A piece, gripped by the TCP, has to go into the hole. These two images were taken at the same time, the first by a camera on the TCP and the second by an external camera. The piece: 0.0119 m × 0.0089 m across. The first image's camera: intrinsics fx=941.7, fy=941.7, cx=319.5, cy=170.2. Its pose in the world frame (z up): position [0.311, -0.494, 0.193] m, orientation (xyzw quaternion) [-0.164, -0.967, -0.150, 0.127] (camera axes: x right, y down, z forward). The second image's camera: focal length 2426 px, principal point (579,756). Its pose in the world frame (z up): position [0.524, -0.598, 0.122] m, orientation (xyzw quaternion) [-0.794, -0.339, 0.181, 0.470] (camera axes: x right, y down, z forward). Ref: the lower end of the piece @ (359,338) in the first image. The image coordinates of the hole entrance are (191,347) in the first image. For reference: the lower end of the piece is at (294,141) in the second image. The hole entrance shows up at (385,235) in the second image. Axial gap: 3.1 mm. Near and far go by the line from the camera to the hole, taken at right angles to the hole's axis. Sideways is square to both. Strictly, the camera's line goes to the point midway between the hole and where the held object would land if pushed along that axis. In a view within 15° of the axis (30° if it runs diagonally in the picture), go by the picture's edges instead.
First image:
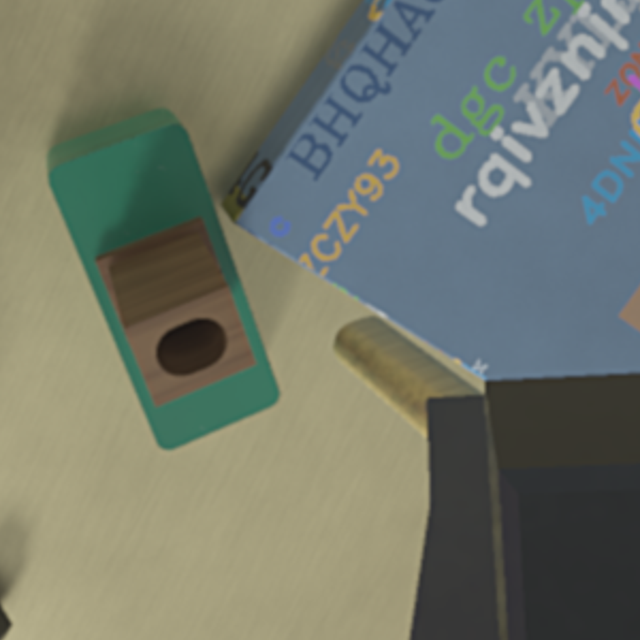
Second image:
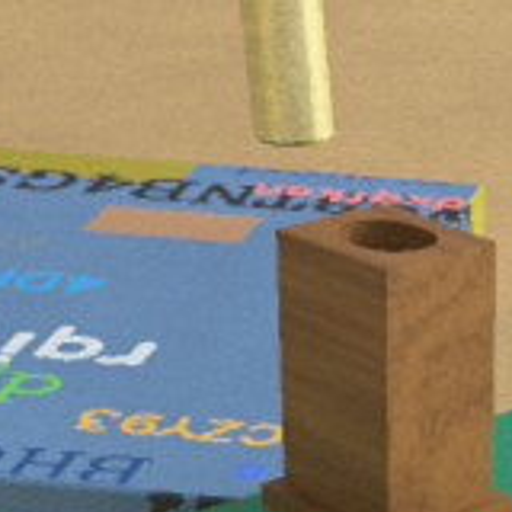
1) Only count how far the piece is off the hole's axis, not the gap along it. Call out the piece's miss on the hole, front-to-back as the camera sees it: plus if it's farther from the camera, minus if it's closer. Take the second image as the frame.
+30 mm
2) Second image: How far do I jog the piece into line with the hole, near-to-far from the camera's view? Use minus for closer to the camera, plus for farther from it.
-30 mm
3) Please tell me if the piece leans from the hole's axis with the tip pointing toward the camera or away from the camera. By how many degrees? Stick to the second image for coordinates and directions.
toward, 6°
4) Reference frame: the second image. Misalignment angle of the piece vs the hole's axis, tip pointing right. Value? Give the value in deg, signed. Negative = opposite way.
4
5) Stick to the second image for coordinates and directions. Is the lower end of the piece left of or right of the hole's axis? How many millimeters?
left, 11 mm
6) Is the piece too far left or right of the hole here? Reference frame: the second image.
left
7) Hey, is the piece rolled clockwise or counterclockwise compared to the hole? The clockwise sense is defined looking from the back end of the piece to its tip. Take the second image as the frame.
clockwise
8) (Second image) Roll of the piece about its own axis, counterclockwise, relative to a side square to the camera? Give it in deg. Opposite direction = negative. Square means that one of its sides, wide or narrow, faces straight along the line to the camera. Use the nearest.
27
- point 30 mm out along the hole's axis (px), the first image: (224,428)
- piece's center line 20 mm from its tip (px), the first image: (411,380)
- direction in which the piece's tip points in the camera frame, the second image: [0.06, 0.91, 0.40]
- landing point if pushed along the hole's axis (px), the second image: (294,164)
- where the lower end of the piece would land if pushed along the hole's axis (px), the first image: (354,332)
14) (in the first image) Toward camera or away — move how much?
16 mm toward the camera.
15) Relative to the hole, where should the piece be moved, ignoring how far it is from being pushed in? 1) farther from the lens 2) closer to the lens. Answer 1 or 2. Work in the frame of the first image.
2
